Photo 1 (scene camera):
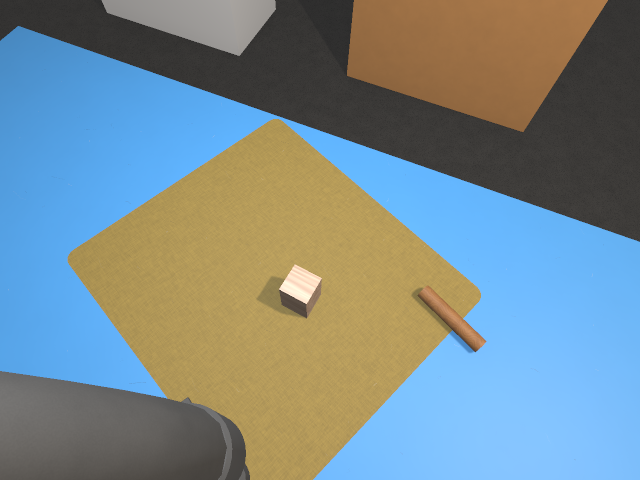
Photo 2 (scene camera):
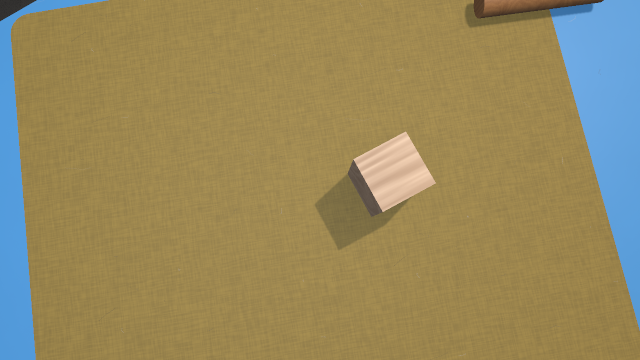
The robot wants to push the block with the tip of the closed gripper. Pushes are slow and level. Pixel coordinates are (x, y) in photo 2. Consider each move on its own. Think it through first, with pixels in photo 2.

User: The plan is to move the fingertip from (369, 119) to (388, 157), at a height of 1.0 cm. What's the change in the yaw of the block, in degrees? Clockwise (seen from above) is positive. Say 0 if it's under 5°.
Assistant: Center of mass: (387, 177)
Looking along the push, its line passes 1.3 cm left of the center of mass.
Pushing on the left turns it clockwise.
Answer: 25

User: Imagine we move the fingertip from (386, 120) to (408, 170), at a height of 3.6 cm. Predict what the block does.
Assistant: Center of mass: (387, 177)
Looking along the push, its line passes 1.5 cm left of the center of mass.
Pushing on the left turns it clockwise.
Answer: It slides, and turns clockwise by about 50° (seen from above).
